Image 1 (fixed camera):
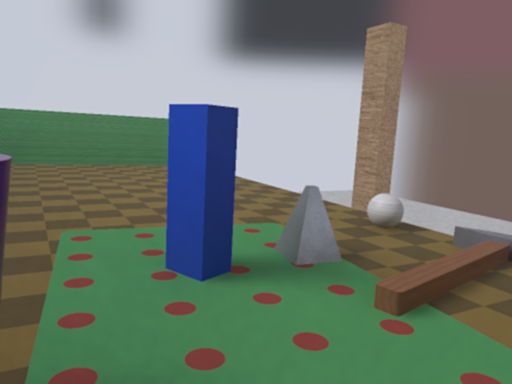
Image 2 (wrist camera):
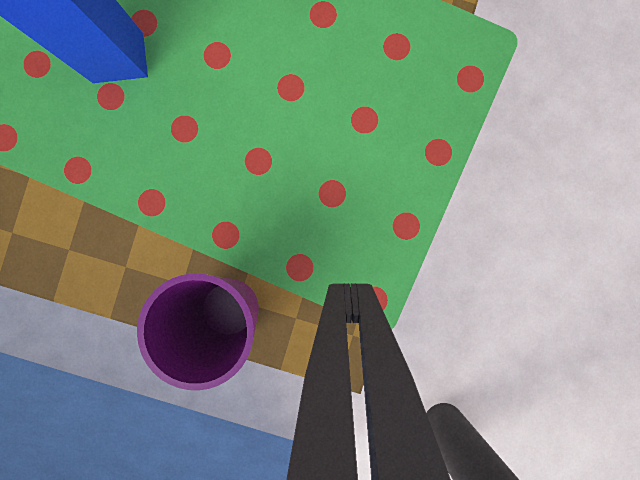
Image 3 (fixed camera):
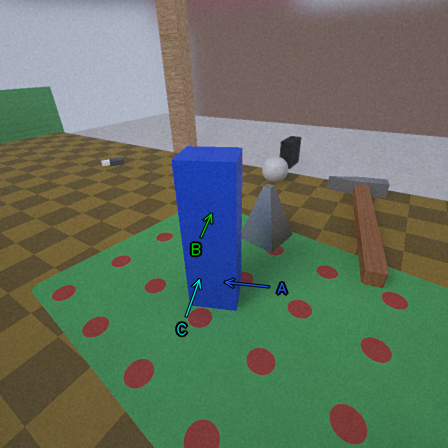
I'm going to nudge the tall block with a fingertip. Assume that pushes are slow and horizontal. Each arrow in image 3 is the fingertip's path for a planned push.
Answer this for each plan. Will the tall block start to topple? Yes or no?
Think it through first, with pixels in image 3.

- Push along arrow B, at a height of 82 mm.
Center of mass: (213, 234)
Path: (201, 237) to (211, 214)
The push is 82 mm up, and the edge of the base is 16 mm past the center of mass.
Tipping takes table friction over about 0.2, and most tables have more.
Answer: Yes
